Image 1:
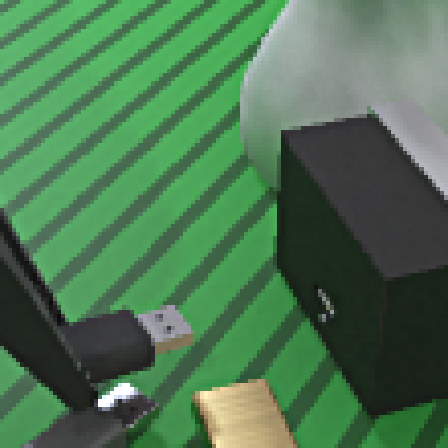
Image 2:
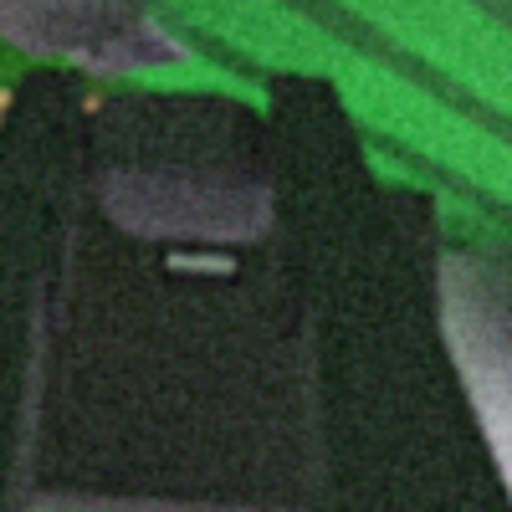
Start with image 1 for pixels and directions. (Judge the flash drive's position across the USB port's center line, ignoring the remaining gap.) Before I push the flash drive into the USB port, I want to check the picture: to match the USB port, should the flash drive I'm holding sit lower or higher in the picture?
lower

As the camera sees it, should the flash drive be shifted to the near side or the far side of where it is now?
the far side

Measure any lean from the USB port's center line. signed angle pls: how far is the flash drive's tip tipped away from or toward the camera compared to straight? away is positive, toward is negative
+8°

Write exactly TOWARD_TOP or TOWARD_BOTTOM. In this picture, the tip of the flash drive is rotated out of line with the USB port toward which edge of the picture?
TOWARD_TOP
